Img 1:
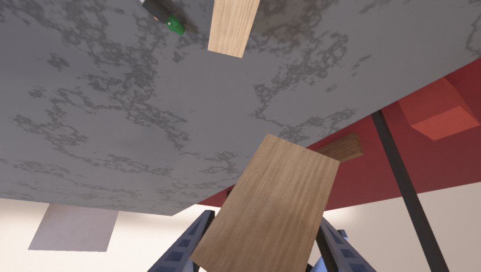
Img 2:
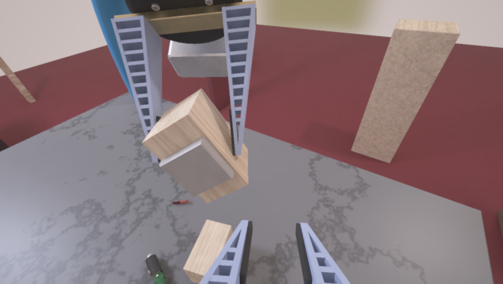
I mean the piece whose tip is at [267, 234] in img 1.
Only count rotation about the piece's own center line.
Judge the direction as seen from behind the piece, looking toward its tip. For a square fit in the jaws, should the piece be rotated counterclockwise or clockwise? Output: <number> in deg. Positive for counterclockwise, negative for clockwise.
26.1
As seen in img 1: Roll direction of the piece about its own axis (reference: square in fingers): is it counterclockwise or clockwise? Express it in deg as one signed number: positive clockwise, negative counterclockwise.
26.1
